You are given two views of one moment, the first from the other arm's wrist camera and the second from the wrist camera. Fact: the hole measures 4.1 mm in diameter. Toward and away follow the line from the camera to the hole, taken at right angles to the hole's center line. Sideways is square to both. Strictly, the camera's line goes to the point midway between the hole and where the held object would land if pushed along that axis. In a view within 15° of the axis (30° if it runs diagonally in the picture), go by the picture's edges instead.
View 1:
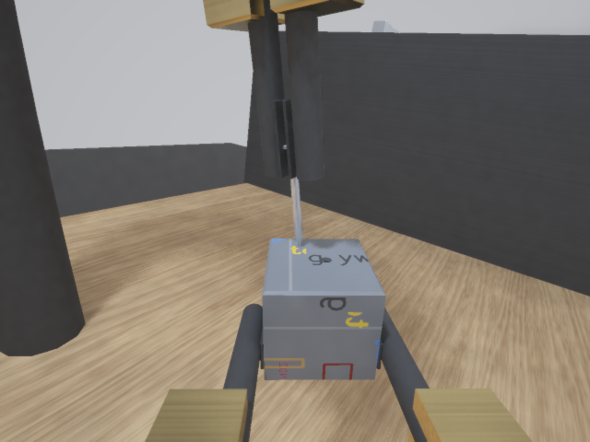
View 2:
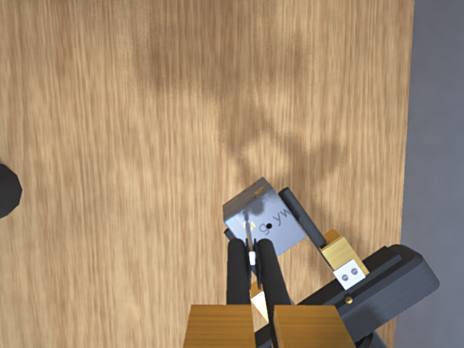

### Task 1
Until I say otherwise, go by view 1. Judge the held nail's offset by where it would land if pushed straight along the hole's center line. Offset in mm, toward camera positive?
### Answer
-10.6 mm
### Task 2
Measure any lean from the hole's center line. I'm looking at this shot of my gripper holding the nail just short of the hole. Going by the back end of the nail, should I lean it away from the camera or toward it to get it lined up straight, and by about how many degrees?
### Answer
Away from the camera, 3°
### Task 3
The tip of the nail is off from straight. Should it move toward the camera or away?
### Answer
toward
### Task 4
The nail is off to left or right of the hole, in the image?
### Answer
Left
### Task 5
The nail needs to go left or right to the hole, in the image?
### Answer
Right
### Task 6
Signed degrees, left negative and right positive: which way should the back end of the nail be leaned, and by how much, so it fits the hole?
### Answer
+5°
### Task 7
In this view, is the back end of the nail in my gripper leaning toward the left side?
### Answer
Yes
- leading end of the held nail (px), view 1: [299, 246]
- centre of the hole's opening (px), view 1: [326, 259]
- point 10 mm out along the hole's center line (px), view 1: [327, 235]
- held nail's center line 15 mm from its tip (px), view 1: [296, 211]
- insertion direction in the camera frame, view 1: [-0.01, 0.94, 0.35]
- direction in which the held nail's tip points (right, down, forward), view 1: [0.08, 0.92, 0.39]
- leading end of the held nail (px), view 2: [246, 221]
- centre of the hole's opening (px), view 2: [269, 226]
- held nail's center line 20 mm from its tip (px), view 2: [249, 237]
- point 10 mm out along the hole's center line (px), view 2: [272, 232]
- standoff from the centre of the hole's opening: 0.1 mm
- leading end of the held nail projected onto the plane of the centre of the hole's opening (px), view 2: [246, 221]
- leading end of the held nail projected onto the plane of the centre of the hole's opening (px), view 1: [299, 246]
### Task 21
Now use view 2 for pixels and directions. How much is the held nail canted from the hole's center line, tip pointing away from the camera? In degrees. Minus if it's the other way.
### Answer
-3
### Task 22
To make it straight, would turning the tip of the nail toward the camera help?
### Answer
No
